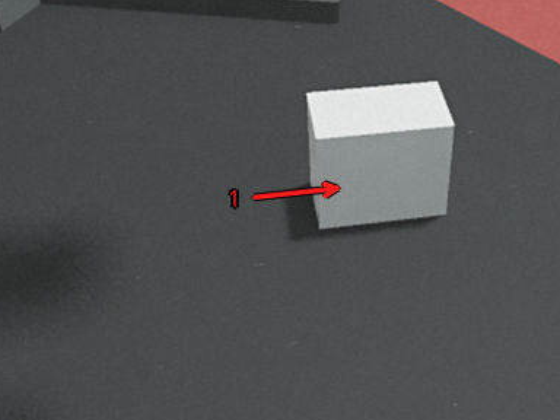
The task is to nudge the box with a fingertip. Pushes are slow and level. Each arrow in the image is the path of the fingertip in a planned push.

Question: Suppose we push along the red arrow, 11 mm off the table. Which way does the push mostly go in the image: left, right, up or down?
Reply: right

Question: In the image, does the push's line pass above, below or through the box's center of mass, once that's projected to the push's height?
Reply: Through it

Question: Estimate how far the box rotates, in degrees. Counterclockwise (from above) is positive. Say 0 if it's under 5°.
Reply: 0
